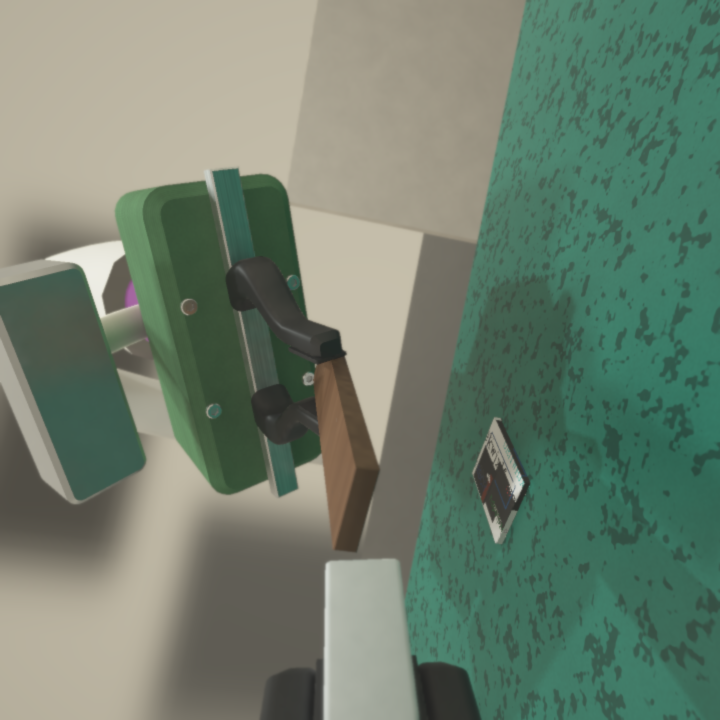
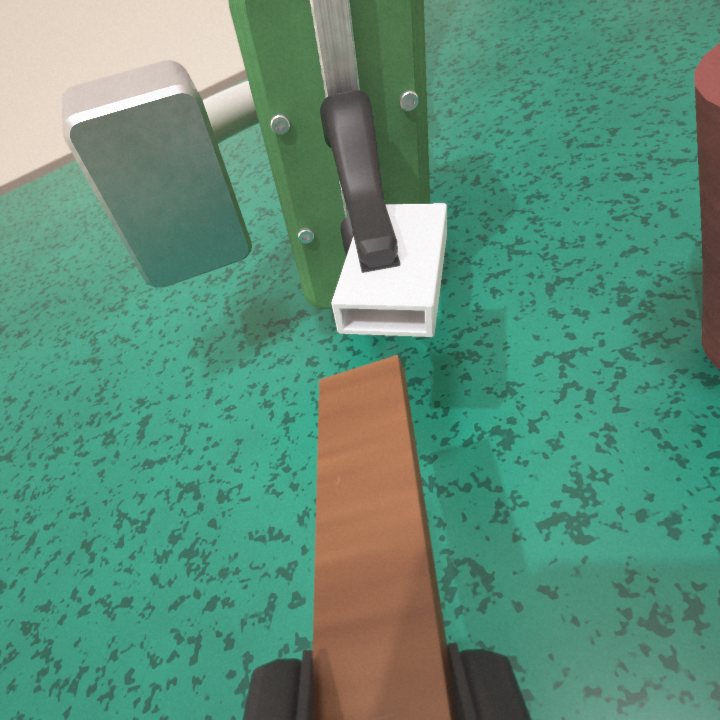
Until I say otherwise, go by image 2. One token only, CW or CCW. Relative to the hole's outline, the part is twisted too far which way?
CCW

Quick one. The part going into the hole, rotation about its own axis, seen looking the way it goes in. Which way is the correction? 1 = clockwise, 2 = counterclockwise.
1

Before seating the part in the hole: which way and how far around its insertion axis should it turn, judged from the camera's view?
clockwise 14.6°

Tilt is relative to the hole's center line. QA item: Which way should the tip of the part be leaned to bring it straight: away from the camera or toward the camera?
The tip should be leaned 8.2° toward the camera.

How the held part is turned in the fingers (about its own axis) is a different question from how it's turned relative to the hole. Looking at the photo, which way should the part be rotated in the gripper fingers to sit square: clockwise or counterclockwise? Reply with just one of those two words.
clockwise

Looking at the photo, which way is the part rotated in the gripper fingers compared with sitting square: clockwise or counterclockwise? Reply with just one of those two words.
counterclockwise

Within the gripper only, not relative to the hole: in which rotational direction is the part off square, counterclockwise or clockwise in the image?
Counterclockwise

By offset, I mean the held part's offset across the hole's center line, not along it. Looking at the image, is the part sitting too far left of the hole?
Yes

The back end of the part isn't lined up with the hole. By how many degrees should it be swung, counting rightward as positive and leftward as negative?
-11.6°

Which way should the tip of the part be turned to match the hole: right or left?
Right

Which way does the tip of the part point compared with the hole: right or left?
Left
